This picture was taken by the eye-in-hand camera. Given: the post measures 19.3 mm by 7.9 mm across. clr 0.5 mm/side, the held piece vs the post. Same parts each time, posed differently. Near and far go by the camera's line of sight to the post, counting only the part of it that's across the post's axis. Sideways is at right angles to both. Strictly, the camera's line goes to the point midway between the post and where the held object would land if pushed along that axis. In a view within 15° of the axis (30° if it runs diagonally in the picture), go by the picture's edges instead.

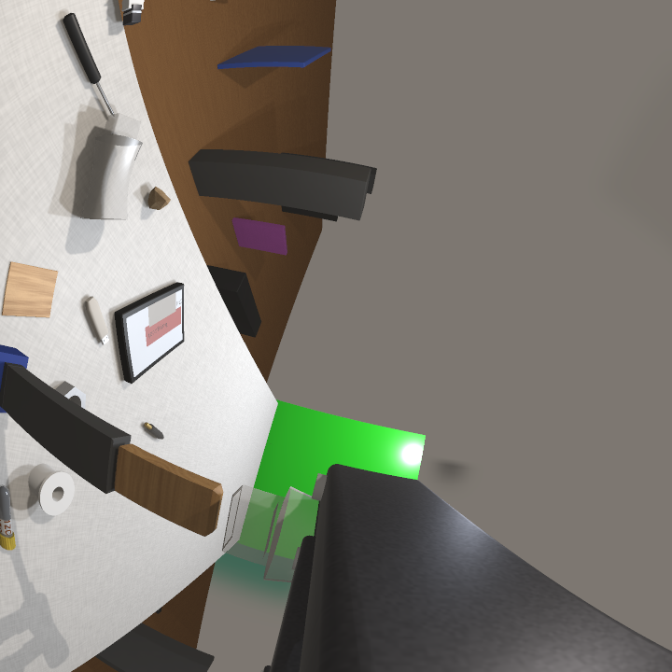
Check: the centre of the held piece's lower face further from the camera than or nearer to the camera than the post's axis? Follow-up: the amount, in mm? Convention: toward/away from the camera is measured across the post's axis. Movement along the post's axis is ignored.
0 mm

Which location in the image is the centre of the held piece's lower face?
(232, 518)

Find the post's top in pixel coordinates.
(217, 512)

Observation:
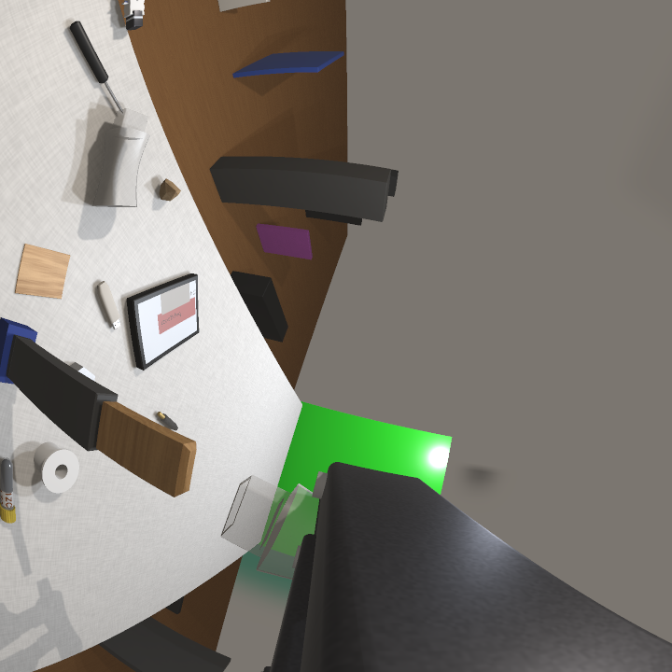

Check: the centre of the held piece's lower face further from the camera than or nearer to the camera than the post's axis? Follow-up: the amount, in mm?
Further, 14 mm

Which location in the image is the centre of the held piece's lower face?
(236, 505)

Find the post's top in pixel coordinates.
(189, 471)

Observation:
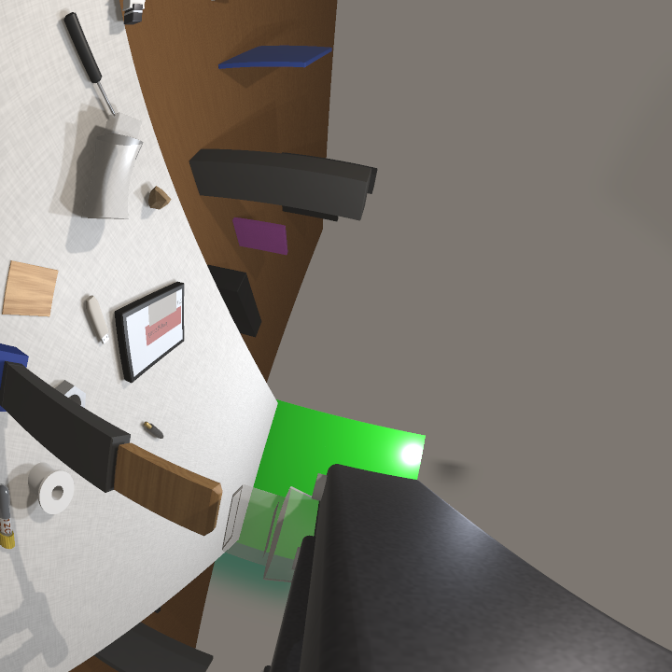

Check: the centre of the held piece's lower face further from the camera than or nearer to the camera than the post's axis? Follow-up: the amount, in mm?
0 mm

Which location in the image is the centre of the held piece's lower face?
(232, 517)

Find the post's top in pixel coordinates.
(217, 511)

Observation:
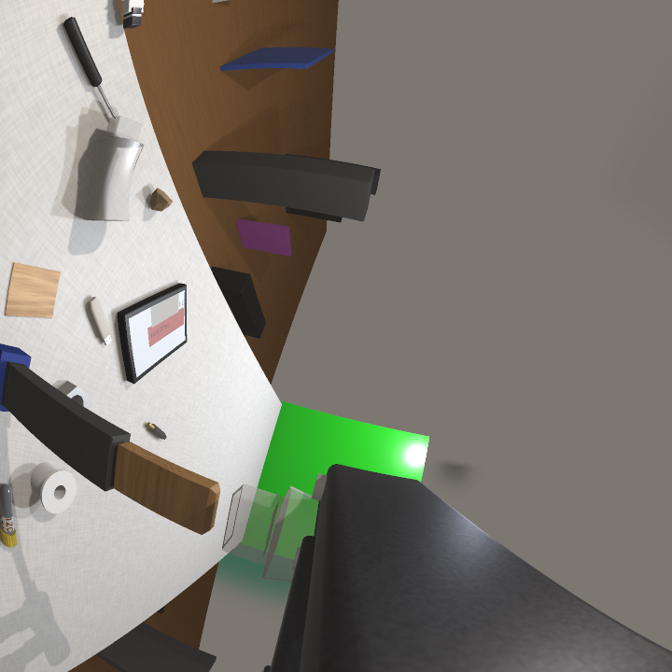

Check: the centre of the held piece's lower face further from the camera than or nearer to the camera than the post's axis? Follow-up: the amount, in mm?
0 mm

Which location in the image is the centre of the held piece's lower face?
(232, 517)

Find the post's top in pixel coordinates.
(214, 511)

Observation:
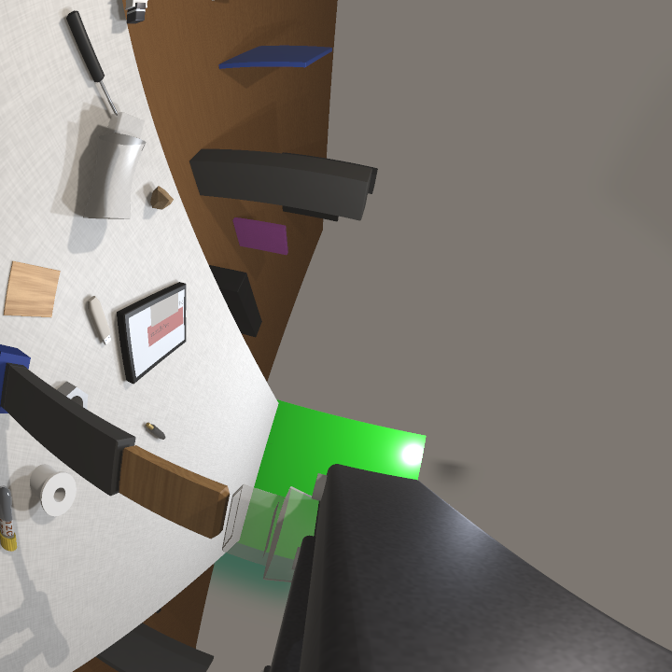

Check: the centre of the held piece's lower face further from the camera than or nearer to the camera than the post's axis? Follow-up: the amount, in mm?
0 mm

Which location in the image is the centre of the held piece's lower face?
(232, 517)

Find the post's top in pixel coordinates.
(224, 514)

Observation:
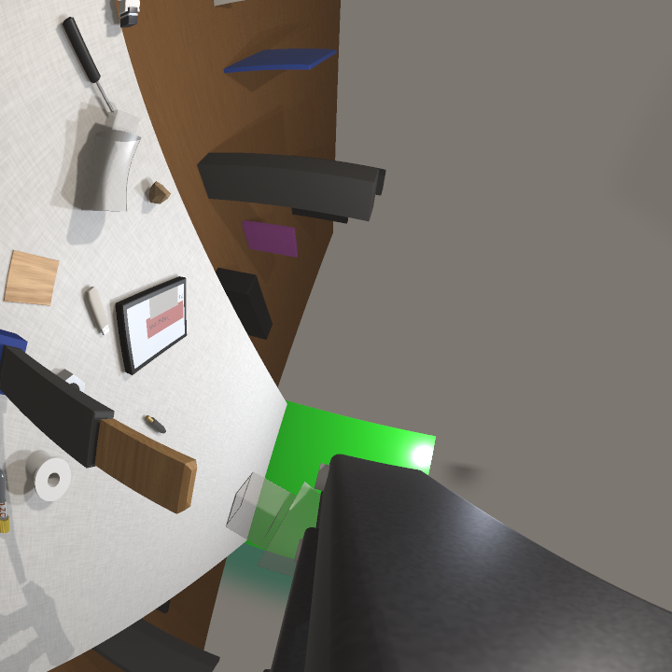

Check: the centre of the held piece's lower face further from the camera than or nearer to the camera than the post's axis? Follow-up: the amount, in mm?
Further, 6 mm

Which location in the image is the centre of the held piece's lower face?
(238, 500)

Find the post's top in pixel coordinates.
(190, 489)

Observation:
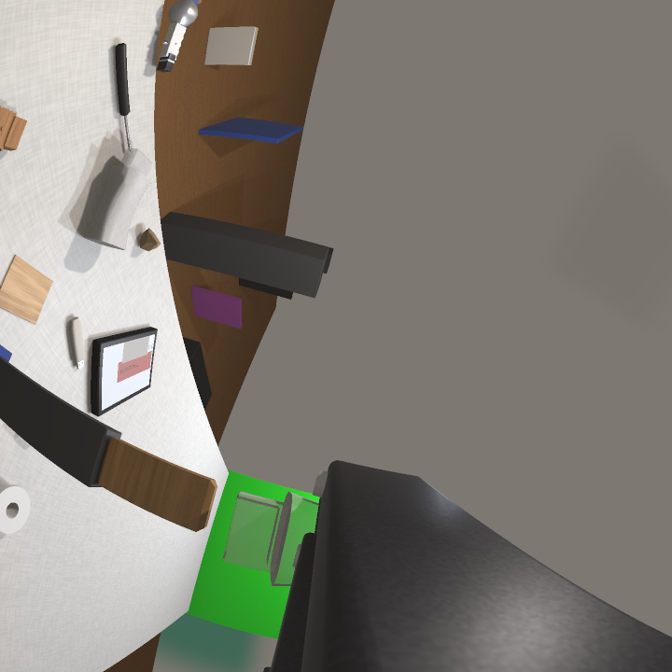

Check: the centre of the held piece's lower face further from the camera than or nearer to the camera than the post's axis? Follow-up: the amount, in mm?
Nearer, 3 mm

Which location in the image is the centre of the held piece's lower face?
(231, 524)

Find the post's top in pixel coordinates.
(210, 507)

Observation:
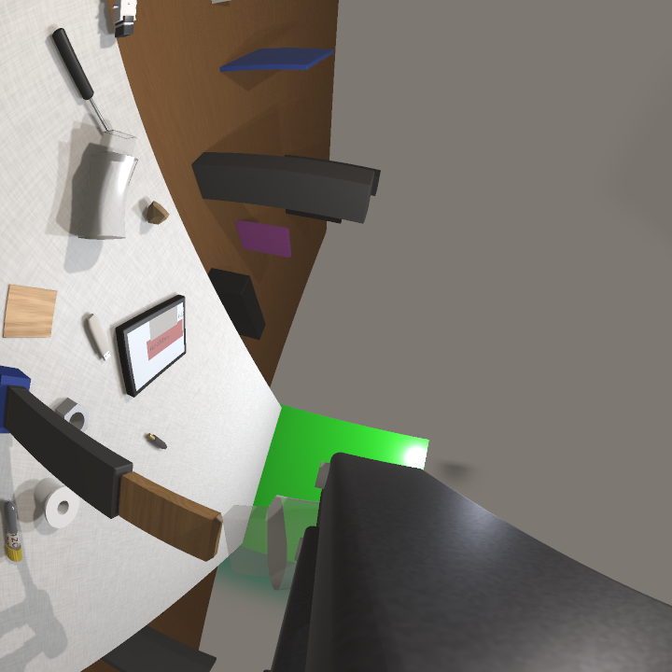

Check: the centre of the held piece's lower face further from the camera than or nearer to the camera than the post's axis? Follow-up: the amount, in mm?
Nearer, 3 mm

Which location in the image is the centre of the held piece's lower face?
(232, 539)

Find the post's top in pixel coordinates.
(218, 539)
